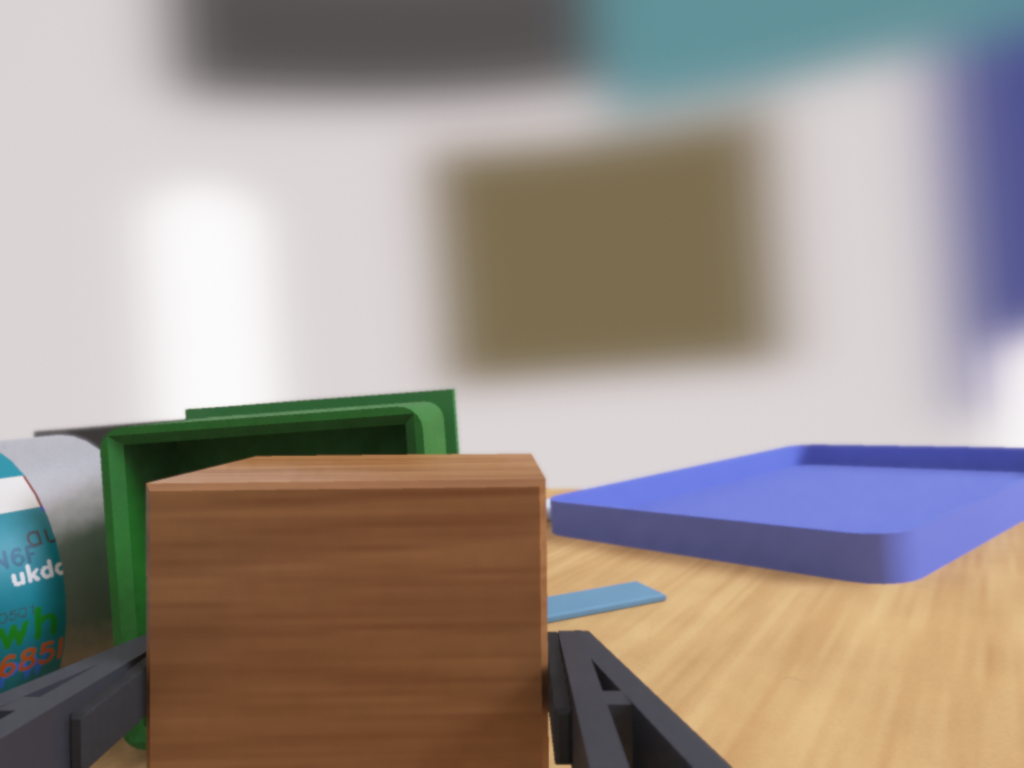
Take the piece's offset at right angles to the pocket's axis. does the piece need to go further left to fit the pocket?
yes
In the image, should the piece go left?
Yes
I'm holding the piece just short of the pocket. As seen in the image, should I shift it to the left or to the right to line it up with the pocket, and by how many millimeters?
To the left, 25.4 mm
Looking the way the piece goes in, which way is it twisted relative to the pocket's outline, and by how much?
Clockwise, 4°
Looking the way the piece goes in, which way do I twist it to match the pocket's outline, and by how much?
Counterclockwise, 4°
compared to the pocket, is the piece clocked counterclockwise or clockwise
clockwise
